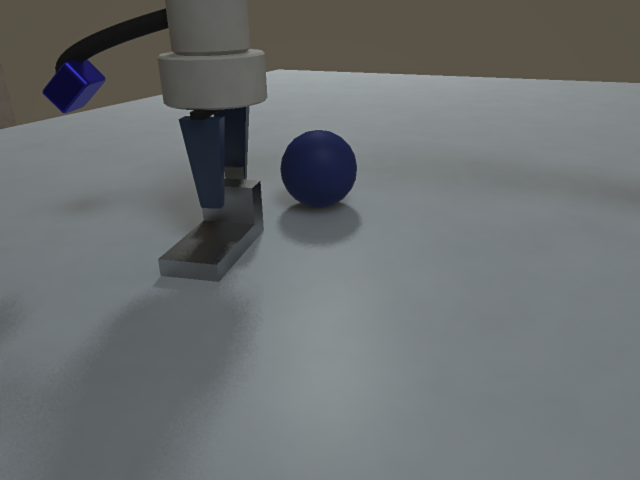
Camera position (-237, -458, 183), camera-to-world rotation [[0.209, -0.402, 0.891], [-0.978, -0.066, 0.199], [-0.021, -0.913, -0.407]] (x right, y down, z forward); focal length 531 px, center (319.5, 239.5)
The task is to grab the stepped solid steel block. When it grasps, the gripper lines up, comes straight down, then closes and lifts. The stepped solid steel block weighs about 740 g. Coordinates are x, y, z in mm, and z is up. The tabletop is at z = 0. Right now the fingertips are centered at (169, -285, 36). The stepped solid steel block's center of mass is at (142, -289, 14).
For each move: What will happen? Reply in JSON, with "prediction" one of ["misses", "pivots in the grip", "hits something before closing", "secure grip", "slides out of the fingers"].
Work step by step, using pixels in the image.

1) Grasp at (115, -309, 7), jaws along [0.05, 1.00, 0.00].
Open fingertips: (199, 249) and (267, 255)
Their height above the table: 7 mm
Way in: a finger hits the stepped solid steel block at (193, 245).
Answer: {"prediction": "hits something before closing"}
